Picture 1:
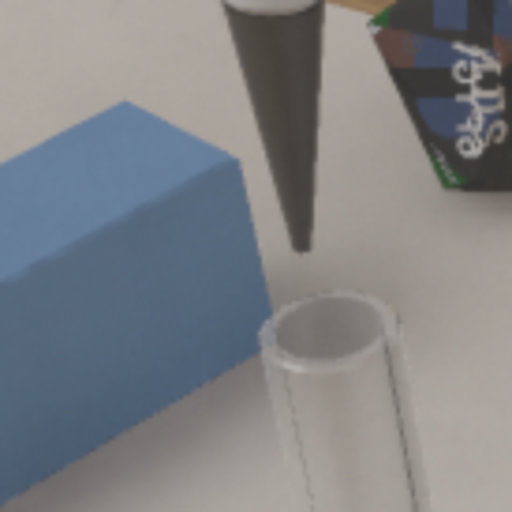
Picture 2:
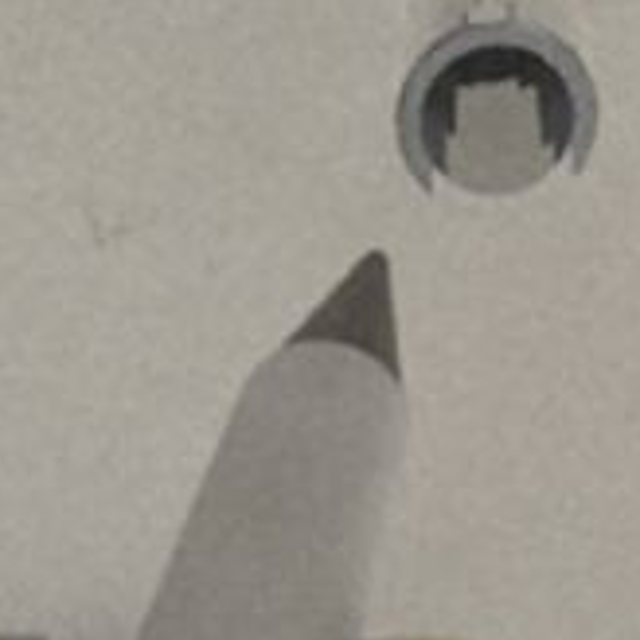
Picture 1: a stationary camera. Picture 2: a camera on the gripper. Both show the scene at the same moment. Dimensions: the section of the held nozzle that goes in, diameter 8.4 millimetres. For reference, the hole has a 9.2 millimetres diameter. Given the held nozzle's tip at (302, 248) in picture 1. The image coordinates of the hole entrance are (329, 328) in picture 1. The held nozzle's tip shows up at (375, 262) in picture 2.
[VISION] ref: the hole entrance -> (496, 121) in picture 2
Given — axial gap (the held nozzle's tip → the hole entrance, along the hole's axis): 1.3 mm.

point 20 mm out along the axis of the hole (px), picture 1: (287, 118)
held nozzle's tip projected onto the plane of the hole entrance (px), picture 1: (304, 260)
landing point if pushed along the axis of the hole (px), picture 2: (376, 255)
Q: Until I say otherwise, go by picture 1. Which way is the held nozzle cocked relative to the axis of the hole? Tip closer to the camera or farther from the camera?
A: closer
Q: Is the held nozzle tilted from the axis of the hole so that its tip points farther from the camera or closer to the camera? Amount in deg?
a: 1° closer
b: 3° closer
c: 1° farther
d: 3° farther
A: b
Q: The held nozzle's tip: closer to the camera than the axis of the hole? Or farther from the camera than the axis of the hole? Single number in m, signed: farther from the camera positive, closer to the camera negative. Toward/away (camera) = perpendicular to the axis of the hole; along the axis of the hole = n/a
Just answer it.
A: 0.0109
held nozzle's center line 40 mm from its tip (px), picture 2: (274, 568)
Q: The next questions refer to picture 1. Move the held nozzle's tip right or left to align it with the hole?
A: right
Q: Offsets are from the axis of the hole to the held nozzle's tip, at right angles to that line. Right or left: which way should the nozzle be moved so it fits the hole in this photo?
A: right
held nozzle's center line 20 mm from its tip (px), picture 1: (277, 31)
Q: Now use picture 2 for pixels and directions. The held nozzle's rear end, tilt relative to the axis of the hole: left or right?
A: left
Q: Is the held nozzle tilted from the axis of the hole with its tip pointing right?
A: yes
